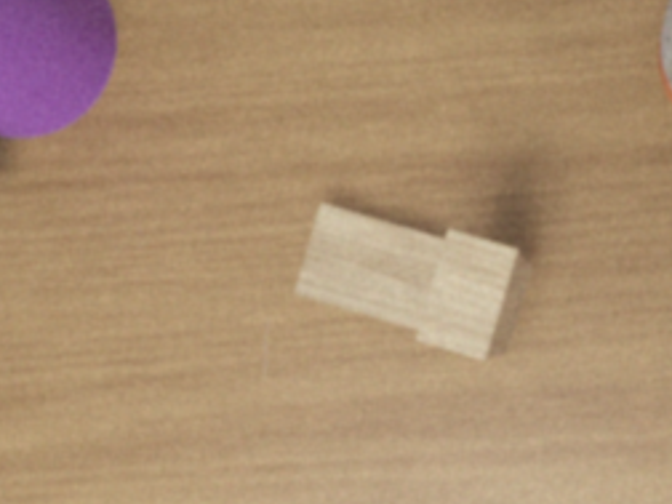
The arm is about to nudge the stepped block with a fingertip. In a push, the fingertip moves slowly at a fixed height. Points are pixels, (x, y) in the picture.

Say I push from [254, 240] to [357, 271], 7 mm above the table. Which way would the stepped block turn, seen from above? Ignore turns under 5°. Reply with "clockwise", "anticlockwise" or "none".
none
